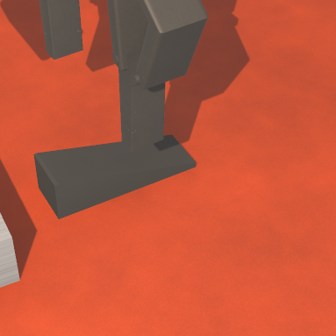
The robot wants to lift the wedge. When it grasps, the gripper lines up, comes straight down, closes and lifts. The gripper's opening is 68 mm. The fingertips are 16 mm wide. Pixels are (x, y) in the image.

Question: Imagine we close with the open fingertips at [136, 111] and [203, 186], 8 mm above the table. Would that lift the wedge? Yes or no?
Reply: No
